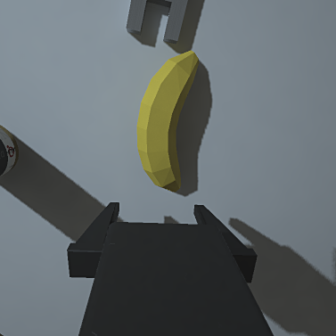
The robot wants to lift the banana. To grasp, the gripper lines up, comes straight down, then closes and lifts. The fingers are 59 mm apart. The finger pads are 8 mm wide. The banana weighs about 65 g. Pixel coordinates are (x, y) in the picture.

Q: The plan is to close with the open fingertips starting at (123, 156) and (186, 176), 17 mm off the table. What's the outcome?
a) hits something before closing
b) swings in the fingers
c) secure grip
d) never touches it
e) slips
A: e
